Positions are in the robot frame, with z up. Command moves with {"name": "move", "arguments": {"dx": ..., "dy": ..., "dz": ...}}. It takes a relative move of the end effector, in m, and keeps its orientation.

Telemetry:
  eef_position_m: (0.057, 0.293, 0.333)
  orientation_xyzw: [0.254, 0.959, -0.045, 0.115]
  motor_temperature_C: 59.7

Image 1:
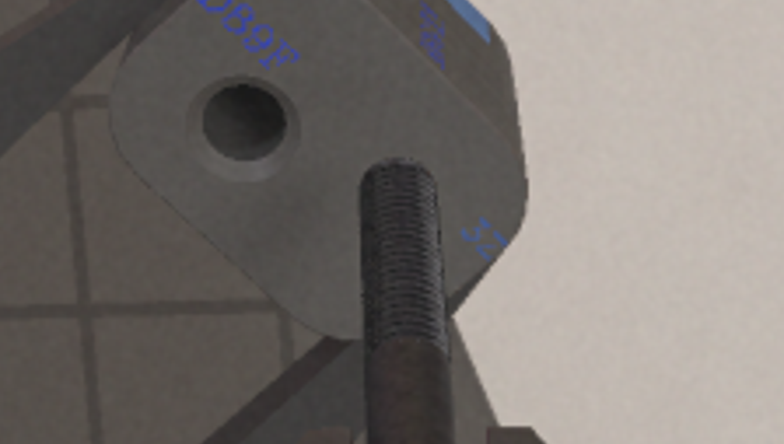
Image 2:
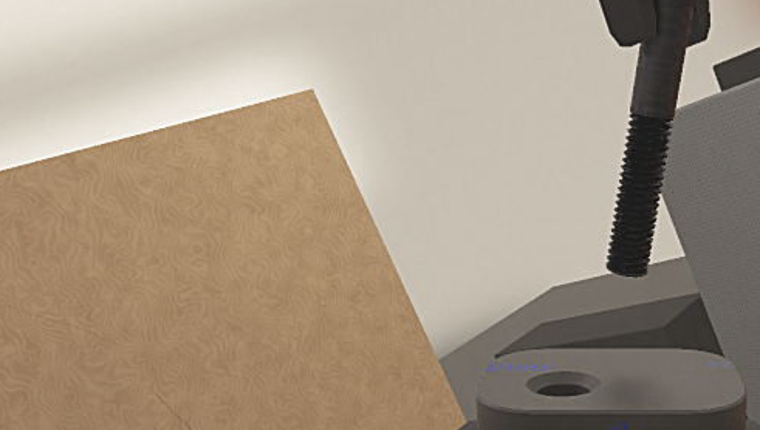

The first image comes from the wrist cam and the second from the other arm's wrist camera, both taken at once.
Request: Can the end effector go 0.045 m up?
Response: {"name": "move", "arguments": {"dx": 0.000, "dy": 0.000, "dz": 0.045}}
